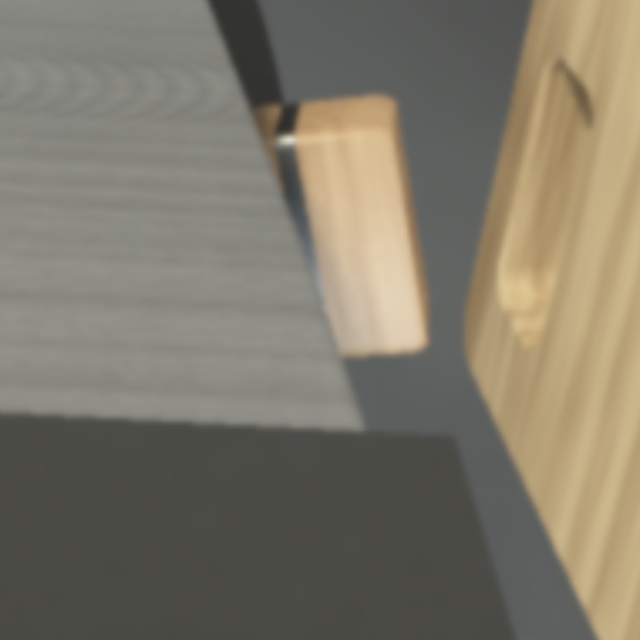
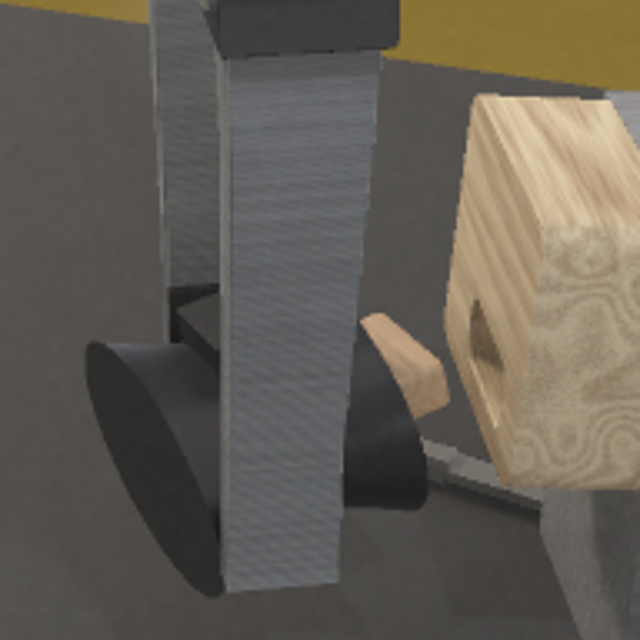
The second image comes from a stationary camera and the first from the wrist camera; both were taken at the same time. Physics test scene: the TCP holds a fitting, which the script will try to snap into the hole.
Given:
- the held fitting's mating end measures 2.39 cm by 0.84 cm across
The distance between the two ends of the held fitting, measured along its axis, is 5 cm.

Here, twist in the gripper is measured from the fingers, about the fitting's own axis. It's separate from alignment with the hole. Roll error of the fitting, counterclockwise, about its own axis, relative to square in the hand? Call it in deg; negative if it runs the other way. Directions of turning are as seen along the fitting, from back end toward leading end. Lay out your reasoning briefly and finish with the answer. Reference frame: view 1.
Across its leading end, its midline runs from (393, 113) to (428, 326)
Square in the fingers, that would run from (393, 115) to (428, 325)
So it's rolled about 1° counterclockwise
So: 1
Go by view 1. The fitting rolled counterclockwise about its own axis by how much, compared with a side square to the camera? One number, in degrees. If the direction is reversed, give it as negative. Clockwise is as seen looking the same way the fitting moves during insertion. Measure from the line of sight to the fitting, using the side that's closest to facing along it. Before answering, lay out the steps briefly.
Across its leading end, its midline runs from (393, 113) to (428, 326)
Square to the camera, that would run from (397, 102) to (424, 346)
So it's rolled about 29° clockwise
So: -29
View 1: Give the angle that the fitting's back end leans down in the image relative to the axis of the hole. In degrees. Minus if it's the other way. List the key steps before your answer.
Leading end at (411, 222)
10 mm back along its center line: (305, 230)
If it were straight, that would be at (307, 217)
The difference has a component of 13.8 px down in the image
At about 10.68 px/mm, that's 13.8 / 10.68 = 1.3 mm
Its back end leans asin(1.3 / 10) = 7° that way, so its leading end points up in the image
So: 7
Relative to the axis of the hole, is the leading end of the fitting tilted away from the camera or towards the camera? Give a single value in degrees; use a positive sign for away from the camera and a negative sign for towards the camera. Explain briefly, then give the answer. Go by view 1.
If it were straight, the fitting would be seen about 72° from end-on
It's seen about 95° from end-on
Its back end leans 95 - 72 = 23° away from the camera, so its leading end points towards the camera
So: -23
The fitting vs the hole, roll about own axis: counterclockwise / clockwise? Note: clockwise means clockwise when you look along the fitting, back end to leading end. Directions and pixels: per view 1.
counterclockwise
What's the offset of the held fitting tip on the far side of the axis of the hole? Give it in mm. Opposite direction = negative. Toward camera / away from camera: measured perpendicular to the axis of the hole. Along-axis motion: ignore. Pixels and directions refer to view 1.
-0.4
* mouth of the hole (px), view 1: (541, 202)
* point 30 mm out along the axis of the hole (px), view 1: (233, 186)
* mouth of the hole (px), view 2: (485, 361)
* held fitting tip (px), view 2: (415, 356)
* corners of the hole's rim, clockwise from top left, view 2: (474, 294), (505, 371), (497, 431), (466, 352)
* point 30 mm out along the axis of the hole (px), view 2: (314, 356)
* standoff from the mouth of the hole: 12.9 mm
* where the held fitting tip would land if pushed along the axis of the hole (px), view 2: (489, 359)
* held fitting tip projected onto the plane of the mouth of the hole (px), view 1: (543, 229)
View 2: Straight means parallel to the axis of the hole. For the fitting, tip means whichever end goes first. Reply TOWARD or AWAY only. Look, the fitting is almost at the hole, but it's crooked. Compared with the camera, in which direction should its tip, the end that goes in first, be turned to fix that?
TOWARD
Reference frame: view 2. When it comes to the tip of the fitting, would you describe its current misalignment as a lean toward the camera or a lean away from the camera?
Away
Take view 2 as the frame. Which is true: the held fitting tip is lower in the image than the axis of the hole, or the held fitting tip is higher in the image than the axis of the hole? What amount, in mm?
0.4 mm higher
